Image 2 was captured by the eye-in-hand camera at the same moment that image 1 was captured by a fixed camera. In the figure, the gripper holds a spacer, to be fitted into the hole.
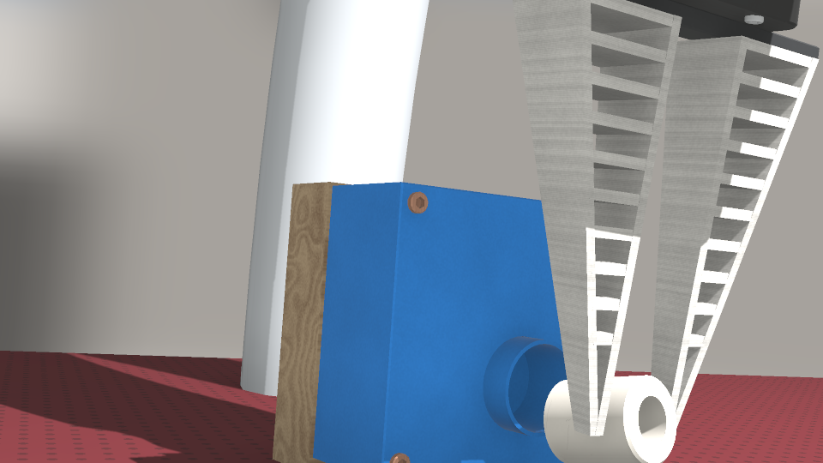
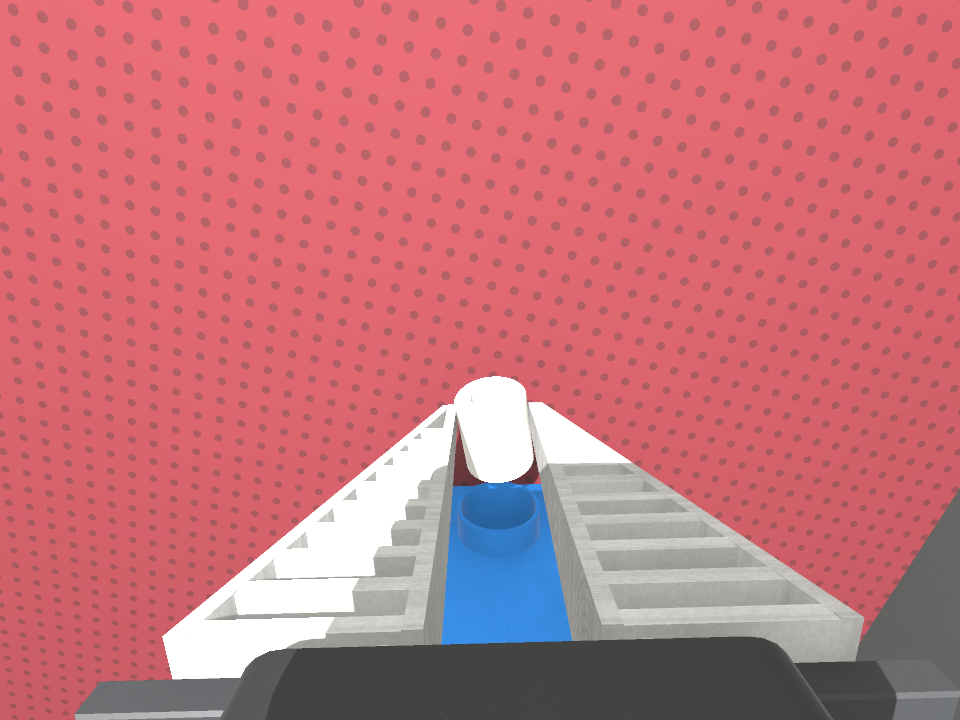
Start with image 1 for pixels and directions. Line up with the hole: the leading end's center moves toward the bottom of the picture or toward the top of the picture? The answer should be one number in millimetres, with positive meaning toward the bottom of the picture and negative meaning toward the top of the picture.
-7.9
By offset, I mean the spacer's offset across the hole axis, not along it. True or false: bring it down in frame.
False
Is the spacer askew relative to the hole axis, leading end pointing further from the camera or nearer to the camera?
nearer
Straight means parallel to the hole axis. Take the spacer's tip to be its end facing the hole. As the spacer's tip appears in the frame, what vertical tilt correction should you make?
Tip tilted up
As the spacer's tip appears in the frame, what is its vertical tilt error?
Tip tilted down
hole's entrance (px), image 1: (542, 388)
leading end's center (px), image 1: (570, 421)
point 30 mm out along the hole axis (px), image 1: (615, 402)
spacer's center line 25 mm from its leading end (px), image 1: (642, 420)
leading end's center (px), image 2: (500, 458)
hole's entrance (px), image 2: (498, 504)
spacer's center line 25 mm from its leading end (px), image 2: (490, 402)
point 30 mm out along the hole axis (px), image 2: (496, 430)
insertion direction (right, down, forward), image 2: [0.03, 0.93, 0.35]
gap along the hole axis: 14.3 mm
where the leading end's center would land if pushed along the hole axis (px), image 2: (500, 492)
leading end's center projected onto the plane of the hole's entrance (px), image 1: (537, 413)
